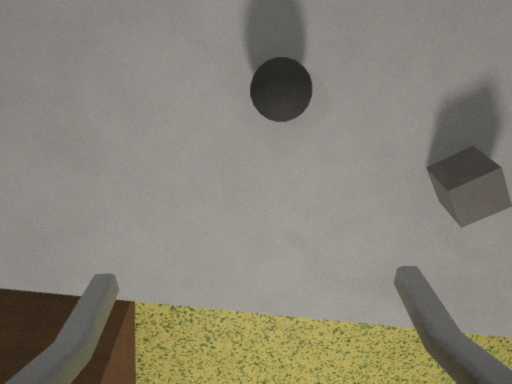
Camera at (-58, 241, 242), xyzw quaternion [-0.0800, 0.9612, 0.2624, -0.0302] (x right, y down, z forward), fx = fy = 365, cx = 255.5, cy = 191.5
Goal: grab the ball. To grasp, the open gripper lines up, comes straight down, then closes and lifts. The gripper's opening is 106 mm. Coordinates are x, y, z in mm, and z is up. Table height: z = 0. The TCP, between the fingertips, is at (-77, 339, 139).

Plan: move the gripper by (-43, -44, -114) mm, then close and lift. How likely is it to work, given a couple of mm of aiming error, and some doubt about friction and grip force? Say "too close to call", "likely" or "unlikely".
too close to call

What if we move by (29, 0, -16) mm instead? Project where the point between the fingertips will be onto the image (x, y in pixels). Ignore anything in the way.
(186, 244)

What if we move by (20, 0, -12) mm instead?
(208, 253)
